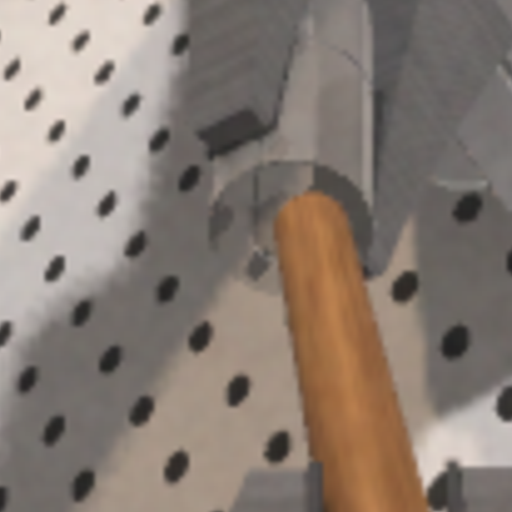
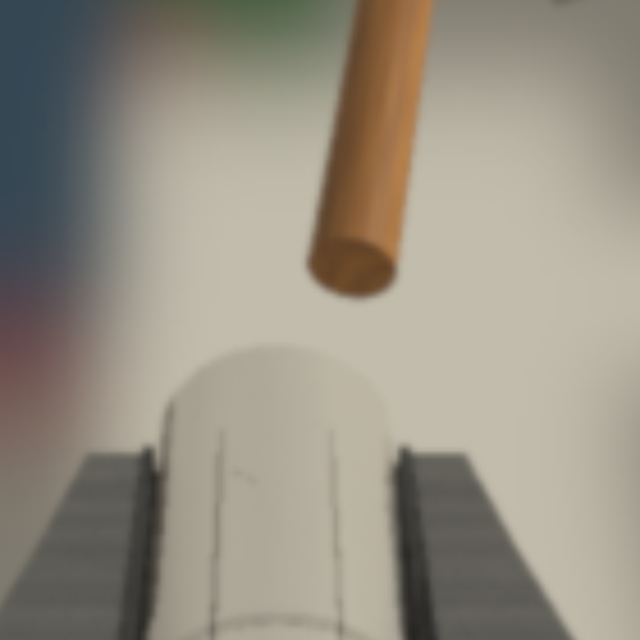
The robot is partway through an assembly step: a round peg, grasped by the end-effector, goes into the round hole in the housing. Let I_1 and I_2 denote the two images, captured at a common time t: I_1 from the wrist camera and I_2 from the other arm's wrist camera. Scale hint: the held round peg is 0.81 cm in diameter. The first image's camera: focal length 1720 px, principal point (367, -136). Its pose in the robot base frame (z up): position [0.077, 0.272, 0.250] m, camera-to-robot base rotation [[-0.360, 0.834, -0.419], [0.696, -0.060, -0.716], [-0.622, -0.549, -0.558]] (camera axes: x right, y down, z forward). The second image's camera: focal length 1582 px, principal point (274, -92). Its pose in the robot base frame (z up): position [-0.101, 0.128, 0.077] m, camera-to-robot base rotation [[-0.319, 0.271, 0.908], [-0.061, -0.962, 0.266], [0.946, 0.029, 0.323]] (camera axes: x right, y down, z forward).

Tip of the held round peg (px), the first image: (311, 229)
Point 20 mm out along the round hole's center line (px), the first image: (284, 344)
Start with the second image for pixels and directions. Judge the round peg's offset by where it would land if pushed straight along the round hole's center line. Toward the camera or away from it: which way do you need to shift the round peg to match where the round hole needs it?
Away
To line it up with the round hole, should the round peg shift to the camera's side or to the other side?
the other side
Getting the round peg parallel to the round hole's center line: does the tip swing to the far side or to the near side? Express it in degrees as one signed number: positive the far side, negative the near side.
-12.9
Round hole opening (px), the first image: (291, 230)
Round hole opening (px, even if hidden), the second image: (276, 437)
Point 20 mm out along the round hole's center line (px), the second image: (276, 287)
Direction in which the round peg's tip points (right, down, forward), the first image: [-0.11, -0.16, 0.98]
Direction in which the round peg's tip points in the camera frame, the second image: [-0.16, 0.60, -0.79]
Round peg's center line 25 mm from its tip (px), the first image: (333, 329)
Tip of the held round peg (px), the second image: (351, 268)
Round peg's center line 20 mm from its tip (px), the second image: (376, 112)
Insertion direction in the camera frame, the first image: [0.00, -0.41, 0.91]
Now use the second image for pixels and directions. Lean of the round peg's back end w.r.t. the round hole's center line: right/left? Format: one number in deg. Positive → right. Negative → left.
9.8
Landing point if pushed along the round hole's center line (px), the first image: (314, 160)
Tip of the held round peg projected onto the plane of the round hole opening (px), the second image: (358, 367)
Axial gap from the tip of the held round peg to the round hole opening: 13 mm
